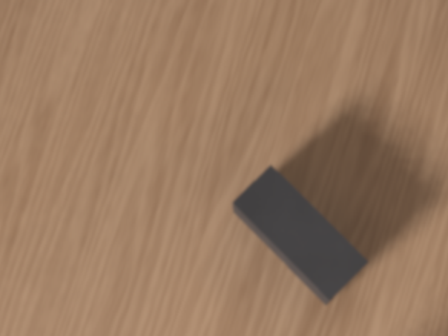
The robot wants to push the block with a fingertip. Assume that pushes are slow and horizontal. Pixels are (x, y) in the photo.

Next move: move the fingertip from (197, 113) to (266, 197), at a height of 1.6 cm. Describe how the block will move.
It slides along with almost no turn.
